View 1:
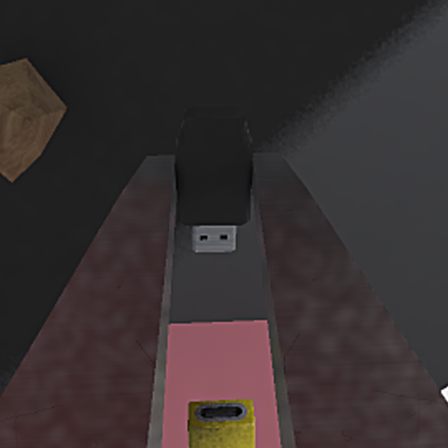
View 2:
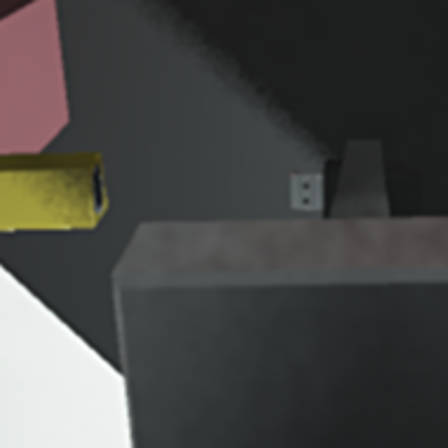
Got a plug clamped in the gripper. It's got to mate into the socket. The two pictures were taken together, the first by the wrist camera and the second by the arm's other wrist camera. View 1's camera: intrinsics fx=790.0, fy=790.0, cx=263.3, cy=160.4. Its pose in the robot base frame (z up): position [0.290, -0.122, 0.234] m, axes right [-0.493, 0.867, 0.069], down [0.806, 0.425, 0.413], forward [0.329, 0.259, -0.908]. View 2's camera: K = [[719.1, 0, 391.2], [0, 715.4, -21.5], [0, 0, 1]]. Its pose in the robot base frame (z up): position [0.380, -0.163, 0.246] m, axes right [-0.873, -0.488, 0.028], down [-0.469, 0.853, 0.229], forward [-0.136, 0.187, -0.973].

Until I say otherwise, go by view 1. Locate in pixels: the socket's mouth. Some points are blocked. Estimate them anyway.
[221, 412]
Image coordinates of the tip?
[213, 248]
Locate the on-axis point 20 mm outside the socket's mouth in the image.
[218, 335]
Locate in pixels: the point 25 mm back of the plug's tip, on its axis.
[214, 128]
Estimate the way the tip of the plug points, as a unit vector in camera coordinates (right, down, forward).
[-0.03, 0.89, 0.46]
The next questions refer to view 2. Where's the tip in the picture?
[291, 190]
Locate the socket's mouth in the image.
[98, 189]
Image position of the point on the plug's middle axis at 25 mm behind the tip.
[408, 194]
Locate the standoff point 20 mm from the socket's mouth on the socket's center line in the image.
[191, 187]
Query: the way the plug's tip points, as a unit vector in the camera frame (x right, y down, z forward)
[-1.00, -0.03, 0.02]
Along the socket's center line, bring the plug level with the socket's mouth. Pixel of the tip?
[92, 193]
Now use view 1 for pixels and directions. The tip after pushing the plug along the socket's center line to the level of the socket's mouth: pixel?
[218, 422]
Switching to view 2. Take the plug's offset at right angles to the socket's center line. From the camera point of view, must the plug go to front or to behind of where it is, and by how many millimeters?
To behind, 2.9 mm
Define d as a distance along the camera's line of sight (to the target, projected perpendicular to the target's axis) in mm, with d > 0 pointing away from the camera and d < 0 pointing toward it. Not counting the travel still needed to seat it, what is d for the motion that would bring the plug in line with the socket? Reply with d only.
2.9
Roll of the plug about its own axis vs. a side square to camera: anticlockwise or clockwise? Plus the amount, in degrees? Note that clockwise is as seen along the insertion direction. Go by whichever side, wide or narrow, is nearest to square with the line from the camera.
Can't tell exactly from this view: somewhere between 19° anticlockwise and 47° anticlockwise. A closer look or another angle would help.
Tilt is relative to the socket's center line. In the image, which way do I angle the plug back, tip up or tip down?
Tip down
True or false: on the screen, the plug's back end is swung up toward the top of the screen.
False
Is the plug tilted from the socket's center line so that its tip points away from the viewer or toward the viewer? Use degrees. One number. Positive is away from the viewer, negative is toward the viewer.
2
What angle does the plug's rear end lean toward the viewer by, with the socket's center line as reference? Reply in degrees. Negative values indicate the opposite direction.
2
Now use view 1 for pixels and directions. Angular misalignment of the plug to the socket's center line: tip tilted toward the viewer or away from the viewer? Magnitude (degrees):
away, 3°
